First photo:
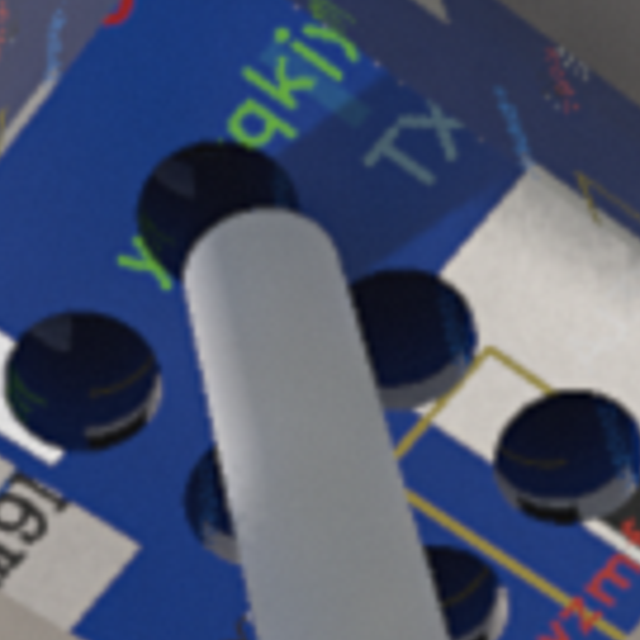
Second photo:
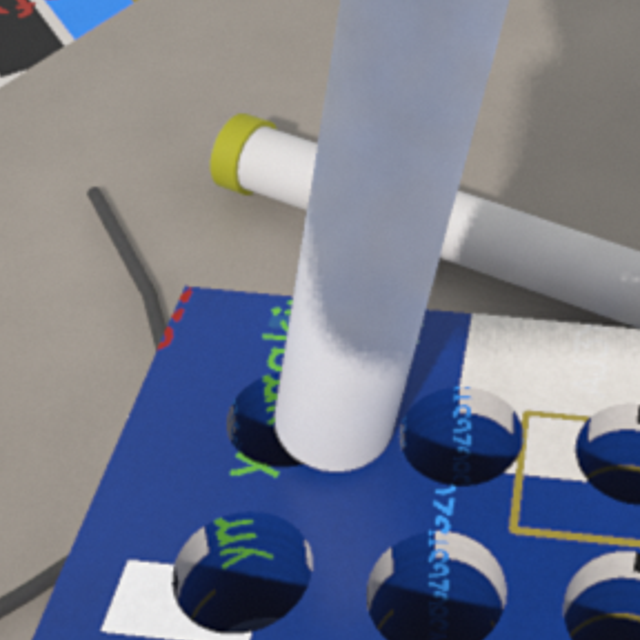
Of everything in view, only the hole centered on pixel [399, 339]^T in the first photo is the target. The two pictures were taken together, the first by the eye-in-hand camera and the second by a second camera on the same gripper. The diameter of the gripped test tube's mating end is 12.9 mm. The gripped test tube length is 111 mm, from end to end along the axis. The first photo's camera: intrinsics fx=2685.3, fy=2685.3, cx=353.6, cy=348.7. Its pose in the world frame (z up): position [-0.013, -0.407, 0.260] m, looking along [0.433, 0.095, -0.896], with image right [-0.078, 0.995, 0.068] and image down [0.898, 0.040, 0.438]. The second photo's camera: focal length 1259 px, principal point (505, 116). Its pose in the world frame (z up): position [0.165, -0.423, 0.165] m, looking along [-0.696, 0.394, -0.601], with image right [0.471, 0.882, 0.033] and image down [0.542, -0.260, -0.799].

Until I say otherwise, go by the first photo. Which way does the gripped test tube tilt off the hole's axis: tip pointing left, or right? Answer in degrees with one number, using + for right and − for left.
-4.4

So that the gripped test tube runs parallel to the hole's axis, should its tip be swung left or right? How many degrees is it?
Right, 4.4°

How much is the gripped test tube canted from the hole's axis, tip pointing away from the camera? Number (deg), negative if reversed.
-10.8

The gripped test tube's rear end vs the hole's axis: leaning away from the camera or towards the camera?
Away

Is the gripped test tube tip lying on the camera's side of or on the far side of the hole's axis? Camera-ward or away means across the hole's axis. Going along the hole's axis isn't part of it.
Camera's side
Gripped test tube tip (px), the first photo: (260, 268)
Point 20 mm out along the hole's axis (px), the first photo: (420, 450)
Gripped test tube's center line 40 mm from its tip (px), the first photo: (337, 581)
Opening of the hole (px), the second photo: (461, 434)
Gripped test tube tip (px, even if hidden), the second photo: (333, 423)
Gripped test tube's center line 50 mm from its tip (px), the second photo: (405, 86)
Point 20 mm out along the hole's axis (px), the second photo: (464, 305)
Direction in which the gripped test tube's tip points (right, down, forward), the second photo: [-0.21, 0.72, 0.66]
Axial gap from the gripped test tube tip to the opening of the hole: 1.3 mm
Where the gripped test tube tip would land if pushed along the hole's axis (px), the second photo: (334, 431)
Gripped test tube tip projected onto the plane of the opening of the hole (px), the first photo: (259, 262)

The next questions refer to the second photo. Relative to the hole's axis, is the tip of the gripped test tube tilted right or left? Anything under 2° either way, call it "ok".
Left

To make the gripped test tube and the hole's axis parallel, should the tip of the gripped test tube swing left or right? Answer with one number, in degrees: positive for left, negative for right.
-9.7

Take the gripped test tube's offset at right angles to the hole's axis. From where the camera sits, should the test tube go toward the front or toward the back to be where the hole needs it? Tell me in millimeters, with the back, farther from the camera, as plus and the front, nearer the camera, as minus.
-1.4 mm

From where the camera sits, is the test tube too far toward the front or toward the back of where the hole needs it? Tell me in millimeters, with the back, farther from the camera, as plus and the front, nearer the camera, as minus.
+1.4 mm
